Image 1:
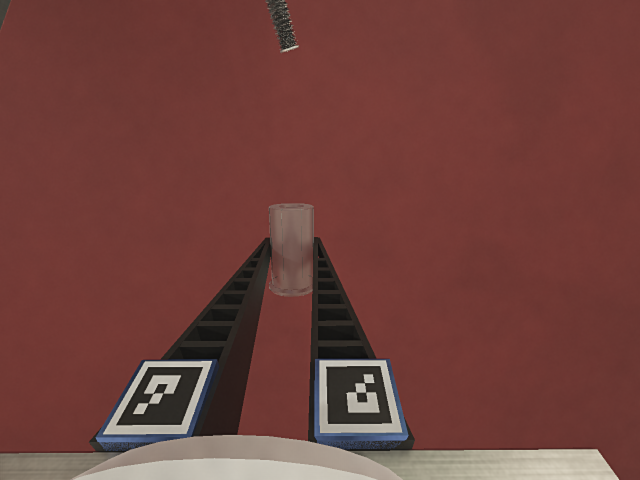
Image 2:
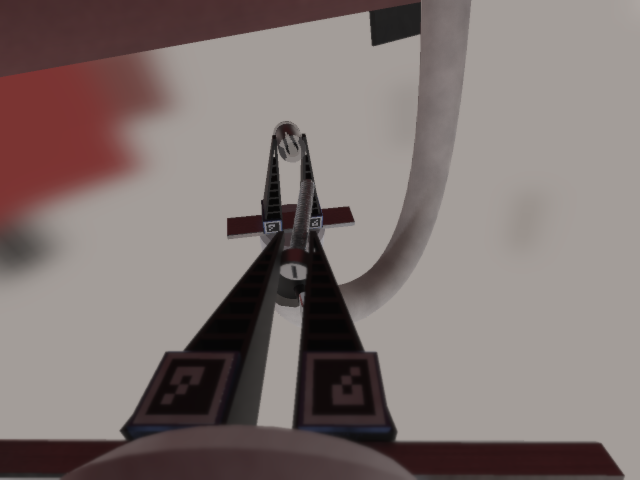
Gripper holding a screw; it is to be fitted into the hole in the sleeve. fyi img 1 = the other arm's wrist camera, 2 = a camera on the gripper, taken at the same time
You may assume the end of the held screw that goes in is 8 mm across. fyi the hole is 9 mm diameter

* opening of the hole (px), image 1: (291, 206)
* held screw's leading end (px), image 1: (289, 50)
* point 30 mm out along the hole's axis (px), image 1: (289, 134)
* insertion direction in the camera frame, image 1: [0.00, 0.97, 0.26]
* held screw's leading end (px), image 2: (307, 184)
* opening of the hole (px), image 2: (292, 149)
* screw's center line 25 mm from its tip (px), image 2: (302, 217)
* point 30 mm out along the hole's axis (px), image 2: (298, 163)
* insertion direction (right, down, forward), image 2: [-0.20, -0.55, 0.81]
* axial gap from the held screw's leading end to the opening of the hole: 60.4 mm
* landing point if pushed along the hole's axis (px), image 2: (294, 151)
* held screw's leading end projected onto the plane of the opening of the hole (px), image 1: (293, 206)
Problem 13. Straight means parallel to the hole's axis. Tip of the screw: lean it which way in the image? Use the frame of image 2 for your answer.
Left
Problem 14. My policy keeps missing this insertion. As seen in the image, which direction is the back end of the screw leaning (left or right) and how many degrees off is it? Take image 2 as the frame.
Left, 20.8 degrees
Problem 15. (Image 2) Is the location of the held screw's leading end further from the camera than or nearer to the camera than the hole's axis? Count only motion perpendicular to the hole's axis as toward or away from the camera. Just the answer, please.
further
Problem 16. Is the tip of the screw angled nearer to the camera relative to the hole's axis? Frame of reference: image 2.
yes
